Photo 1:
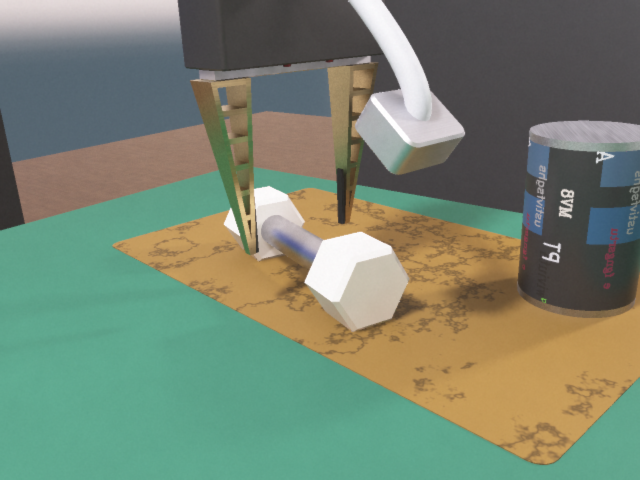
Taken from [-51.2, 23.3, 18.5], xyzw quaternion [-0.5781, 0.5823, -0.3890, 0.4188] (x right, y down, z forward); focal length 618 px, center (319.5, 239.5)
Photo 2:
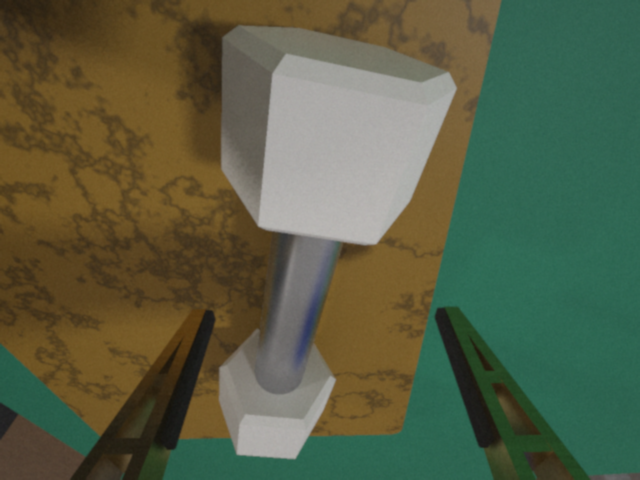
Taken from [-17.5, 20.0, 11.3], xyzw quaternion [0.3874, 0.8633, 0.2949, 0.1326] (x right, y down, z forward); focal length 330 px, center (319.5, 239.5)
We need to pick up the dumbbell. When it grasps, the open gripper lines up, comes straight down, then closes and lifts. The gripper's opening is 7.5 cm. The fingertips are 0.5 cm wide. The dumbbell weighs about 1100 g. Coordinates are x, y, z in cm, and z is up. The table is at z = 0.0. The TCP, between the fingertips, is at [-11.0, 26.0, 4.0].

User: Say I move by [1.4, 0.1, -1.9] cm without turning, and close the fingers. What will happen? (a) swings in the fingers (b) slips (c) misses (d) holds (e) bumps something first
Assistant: d

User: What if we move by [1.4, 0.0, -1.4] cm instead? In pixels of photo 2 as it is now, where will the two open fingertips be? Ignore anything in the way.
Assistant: [205, 303] and [396, 300]

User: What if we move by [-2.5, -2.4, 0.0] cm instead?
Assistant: [183, 232] and [455, 228]

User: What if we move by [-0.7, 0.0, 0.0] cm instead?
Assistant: [225, 304] and [452, 301]

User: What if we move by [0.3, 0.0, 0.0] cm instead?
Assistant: [209, 318] and [427, 316]
